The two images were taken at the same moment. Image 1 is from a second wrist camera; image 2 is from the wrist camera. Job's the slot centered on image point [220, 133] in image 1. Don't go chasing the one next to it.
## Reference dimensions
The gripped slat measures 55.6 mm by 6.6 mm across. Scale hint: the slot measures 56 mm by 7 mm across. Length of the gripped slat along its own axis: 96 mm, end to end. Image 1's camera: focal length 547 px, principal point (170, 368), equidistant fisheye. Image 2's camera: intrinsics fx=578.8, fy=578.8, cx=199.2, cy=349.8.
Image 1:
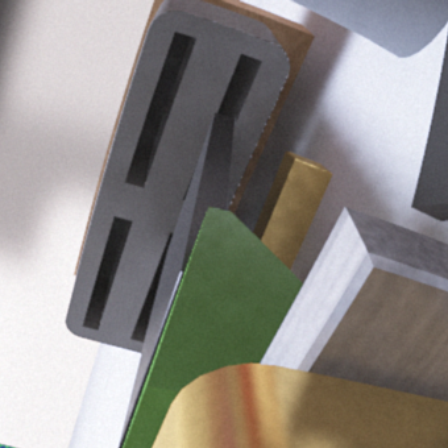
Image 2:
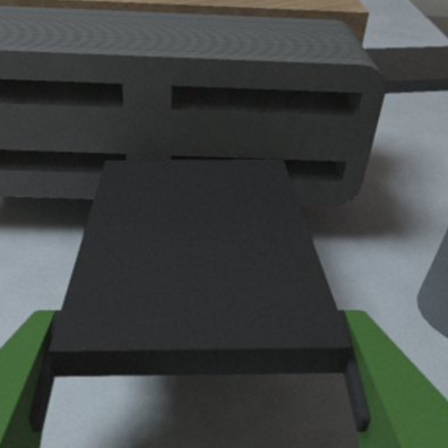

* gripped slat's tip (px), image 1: (198, 188)
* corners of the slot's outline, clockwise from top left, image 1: (241, 53), (262, 61), (201, 205), (182, 199)
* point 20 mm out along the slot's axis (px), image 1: (222, 156)
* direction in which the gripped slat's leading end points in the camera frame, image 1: [0.13, -0.68, 0.72]
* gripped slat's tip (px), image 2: (194, 170)
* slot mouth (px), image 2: (258, 168)
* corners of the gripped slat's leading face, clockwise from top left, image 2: (105, 160), (283, 159), (281, 179), (107, 181)
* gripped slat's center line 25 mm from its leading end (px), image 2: (195, 203)
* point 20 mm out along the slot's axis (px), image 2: (263, 199)
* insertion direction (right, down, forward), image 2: [-0.01, -0.69, 0.73]
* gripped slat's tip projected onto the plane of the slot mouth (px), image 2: (194, 166)
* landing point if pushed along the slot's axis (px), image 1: (199, 184)
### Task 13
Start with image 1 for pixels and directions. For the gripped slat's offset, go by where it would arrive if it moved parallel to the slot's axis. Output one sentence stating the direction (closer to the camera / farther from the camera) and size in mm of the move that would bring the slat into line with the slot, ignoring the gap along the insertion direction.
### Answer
Move it 19.0 mm closer to the camera.
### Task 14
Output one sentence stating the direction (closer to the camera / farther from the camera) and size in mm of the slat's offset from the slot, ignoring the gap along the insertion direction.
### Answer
The slat is 19.0 mm farther from the camera.
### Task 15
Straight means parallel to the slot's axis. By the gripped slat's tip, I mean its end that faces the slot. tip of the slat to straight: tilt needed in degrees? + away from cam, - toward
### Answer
-2°
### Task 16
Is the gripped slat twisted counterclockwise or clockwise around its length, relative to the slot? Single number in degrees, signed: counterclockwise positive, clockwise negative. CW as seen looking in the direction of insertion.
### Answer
2
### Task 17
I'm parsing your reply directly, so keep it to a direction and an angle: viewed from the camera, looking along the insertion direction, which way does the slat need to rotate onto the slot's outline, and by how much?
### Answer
clockwise 2°
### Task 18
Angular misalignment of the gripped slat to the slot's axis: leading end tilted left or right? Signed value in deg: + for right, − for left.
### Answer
5
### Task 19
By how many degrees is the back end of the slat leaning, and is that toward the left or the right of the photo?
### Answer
5°, toward the left.
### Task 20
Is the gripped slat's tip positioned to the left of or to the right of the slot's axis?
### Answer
left
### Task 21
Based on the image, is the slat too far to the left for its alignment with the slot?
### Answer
Yes
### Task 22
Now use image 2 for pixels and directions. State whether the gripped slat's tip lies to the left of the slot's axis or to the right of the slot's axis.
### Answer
left
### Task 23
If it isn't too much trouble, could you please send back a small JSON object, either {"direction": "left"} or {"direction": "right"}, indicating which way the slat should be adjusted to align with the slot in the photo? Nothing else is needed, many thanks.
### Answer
{"direction": "right"}
